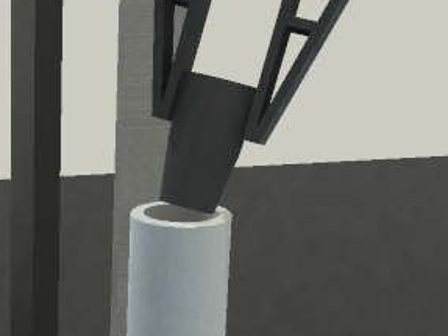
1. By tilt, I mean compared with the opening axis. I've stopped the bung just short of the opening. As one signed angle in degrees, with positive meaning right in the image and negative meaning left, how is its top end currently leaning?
13°
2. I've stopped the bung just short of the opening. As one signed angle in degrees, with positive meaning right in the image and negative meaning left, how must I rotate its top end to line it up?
-13°
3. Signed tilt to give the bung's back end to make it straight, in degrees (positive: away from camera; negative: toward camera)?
-12°
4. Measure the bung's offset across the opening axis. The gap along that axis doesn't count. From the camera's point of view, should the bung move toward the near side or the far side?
Toward the far side.
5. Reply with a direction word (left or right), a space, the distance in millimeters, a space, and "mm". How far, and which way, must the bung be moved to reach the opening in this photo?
left 1.2 mm
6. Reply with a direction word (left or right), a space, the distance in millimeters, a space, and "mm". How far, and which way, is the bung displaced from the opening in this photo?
right 1.2 mm
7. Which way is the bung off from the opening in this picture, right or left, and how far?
Right, 1.2 mm
